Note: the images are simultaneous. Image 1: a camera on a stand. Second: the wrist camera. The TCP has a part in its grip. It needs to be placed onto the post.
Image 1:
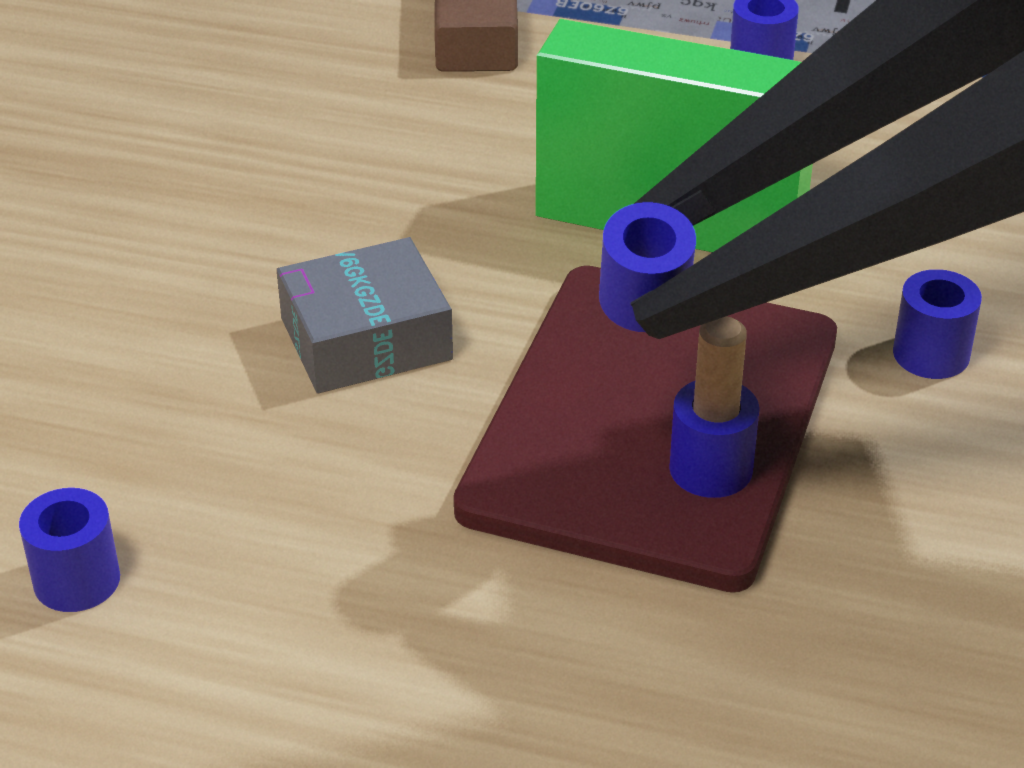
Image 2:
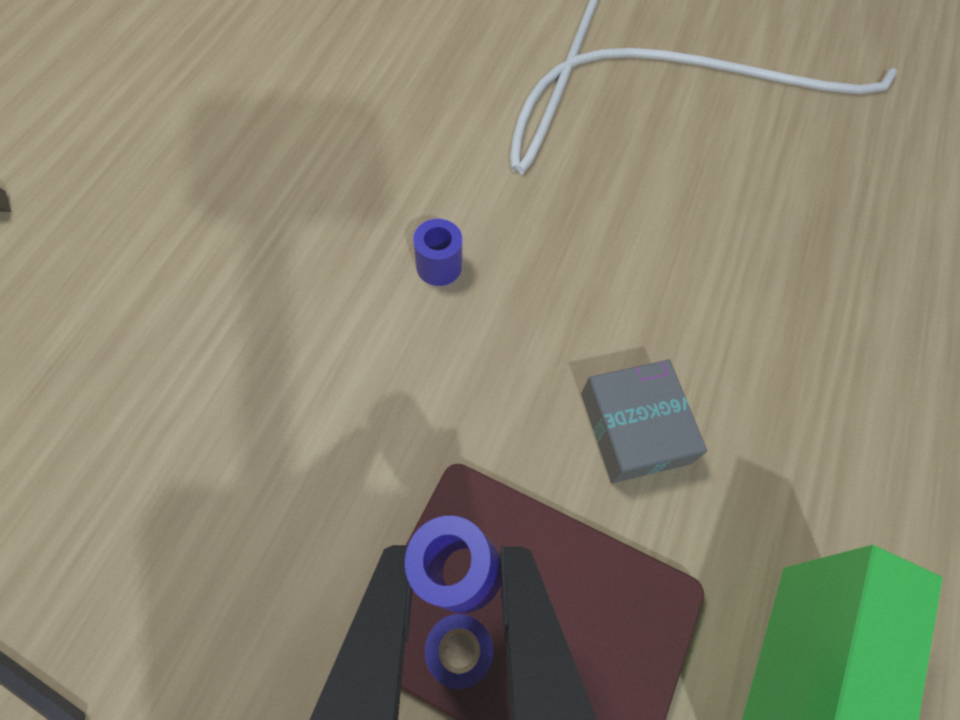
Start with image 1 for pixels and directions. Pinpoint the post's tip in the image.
x=723, y=327
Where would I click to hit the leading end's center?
x=643, y=297
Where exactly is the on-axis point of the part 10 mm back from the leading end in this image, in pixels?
x=646, y=266
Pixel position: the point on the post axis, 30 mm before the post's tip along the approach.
x=733, y=209
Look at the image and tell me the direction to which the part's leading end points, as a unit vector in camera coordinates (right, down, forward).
[-0.01, 0.59, 0.81]
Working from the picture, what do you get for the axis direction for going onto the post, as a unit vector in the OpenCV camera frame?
[0.00, 0.75, 0.66]
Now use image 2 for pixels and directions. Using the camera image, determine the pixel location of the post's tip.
x=459, y=650
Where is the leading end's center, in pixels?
x=464, y=571
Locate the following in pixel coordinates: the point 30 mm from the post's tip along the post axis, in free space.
x=460, y=649
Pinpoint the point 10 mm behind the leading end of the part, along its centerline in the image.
x=455, y=565
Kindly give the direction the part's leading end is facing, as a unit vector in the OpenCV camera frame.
[0.18, 0.43, 0.89]
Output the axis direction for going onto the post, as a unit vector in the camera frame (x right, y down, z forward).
[-0.03, 0.42, 0.91]
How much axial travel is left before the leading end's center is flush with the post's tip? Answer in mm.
8.7 mm
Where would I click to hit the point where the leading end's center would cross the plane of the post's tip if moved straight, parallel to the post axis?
x=464, y=575
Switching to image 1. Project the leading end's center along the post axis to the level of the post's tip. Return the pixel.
x=641, y=330
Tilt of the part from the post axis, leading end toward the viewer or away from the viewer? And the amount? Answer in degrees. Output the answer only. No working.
12 degrees away
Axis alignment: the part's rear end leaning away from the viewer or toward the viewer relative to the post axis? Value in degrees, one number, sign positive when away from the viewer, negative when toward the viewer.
-12
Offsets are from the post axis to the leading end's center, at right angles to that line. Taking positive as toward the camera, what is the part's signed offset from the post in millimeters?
+2.9 mm
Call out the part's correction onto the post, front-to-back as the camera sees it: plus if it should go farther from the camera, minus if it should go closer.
+2.9 mm
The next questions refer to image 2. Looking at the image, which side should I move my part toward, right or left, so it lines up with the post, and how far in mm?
Left, 1.0 mm
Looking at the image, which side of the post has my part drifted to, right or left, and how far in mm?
Right, 1.0 mm
